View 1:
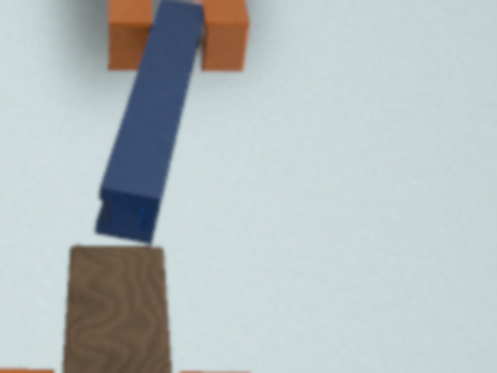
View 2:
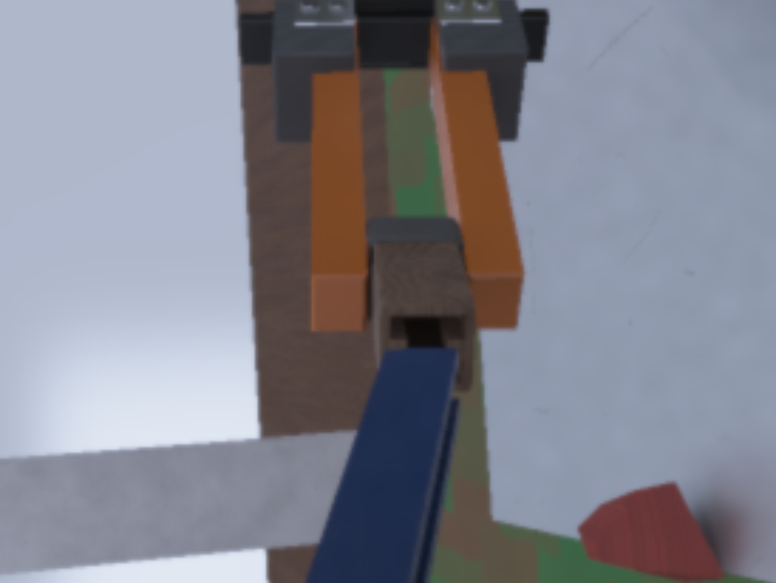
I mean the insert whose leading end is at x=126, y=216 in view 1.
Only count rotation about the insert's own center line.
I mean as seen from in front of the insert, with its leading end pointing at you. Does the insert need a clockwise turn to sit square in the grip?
no
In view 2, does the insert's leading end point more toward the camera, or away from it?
away
